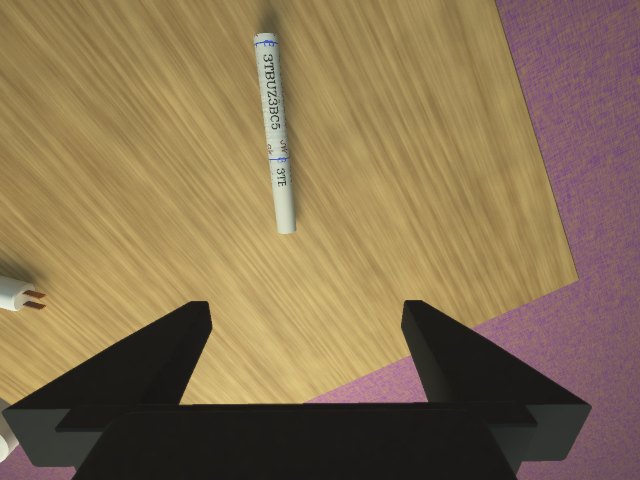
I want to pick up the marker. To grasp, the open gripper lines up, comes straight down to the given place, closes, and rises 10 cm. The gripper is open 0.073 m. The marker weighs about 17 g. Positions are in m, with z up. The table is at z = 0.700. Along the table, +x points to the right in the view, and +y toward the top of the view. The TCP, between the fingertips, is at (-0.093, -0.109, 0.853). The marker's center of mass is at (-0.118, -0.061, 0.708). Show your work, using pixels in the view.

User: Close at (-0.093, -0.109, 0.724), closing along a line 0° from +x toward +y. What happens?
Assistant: Open fingertips: (264, 211) and (358, 211)
Their height above the table: 0.024 m
Way in: clear.
Between the pads: nothing. They close 0.007 m short of it.
Answer: The fingers miss it, and close on air.
